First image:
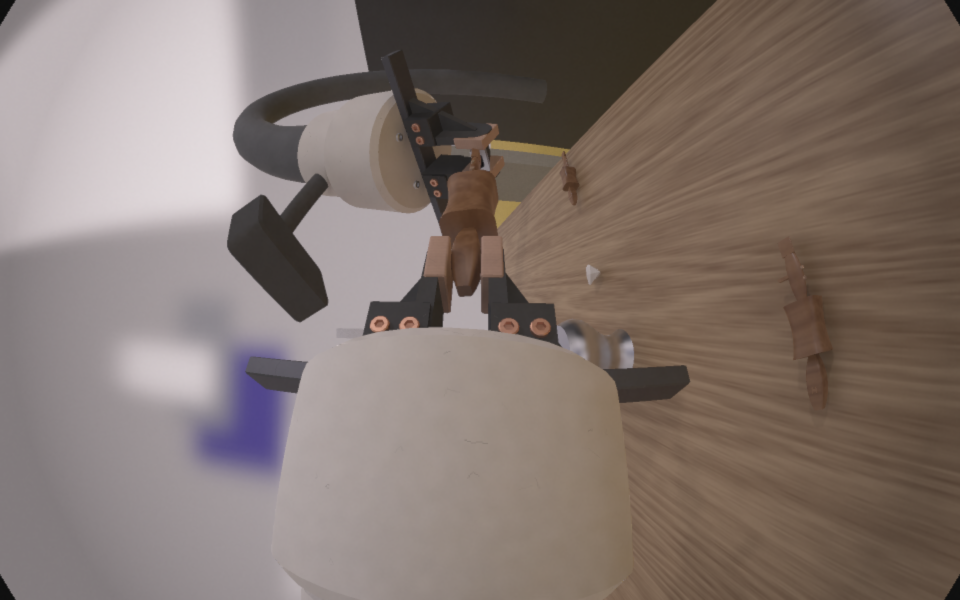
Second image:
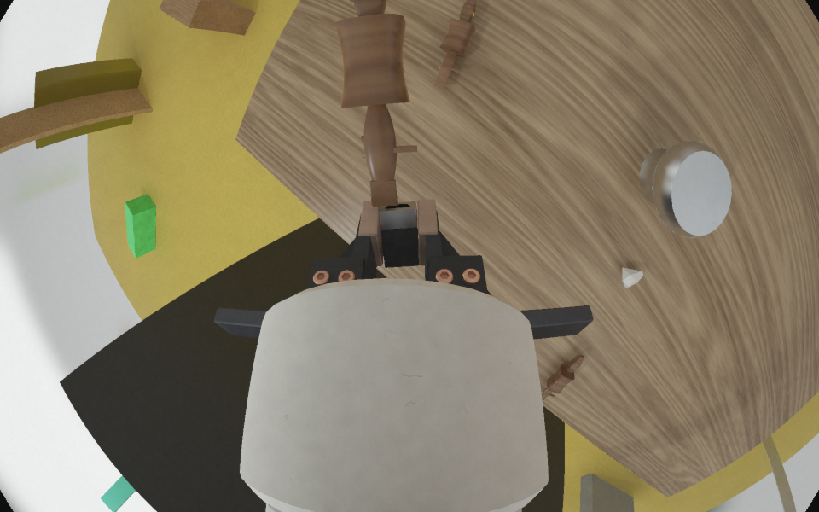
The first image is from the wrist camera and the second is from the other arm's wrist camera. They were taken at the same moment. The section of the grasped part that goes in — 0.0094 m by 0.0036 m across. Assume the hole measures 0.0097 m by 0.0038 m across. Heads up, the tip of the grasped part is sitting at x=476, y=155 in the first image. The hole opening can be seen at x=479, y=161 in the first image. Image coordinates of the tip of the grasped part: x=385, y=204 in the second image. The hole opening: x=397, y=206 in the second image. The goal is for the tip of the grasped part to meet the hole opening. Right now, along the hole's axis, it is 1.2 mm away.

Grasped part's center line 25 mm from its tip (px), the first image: x=474, y=179
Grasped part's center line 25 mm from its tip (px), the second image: x=379, y=136
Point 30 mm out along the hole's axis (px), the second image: x=392, y=124
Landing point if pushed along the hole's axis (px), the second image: x=385, y=207
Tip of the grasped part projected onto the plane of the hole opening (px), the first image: x=476, y=154
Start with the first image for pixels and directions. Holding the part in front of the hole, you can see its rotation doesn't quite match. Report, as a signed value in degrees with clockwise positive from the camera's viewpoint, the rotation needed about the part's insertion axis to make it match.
-5 degrees
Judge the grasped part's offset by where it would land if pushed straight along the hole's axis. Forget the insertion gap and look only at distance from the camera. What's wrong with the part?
Too close to the camera.
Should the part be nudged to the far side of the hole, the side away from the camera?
Yes
